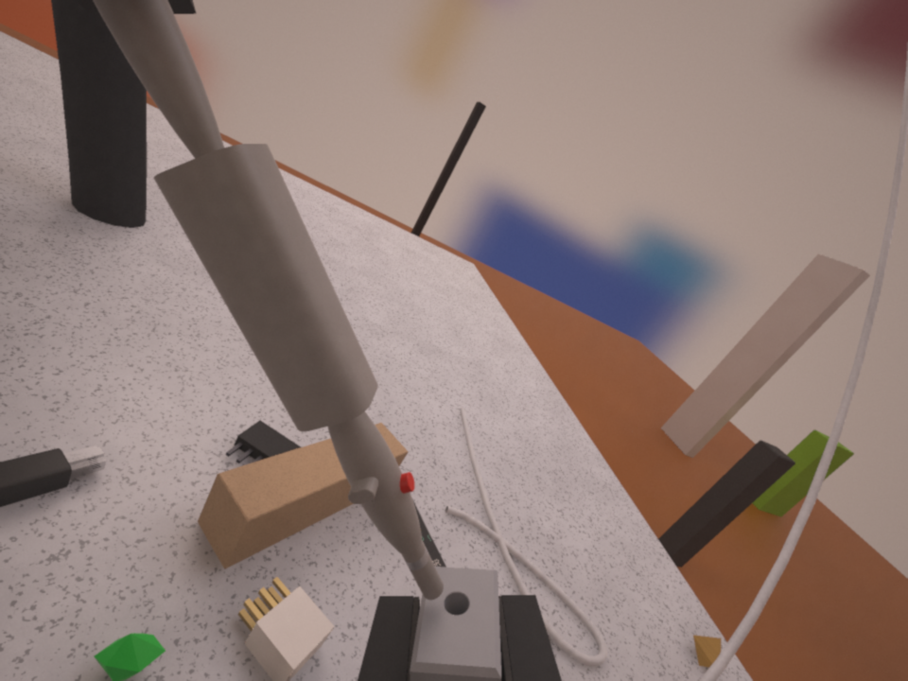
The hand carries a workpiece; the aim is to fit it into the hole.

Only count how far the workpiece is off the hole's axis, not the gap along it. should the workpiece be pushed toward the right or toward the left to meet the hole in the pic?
toward the right

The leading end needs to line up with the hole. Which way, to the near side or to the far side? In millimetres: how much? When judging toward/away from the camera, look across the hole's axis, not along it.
Near side, 0.2 mm

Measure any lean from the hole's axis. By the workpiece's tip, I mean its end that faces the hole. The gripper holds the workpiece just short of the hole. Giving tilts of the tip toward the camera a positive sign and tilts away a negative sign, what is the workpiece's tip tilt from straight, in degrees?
-6°

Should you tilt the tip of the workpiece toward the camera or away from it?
toward

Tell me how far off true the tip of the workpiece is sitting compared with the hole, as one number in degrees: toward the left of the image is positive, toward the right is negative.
-19°

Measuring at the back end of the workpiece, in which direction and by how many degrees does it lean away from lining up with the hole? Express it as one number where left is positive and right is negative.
+19°
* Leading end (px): [433, 589]
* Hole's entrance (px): [456, 603]
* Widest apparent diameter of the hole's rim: 25 px
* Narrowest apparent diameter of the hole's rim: 22 px
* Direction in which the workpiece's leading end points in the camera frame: [0.32, 0.87, 0.37]
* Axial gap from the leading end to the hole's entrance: 2.6 mm
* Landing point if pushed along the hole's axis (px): [433, 602]
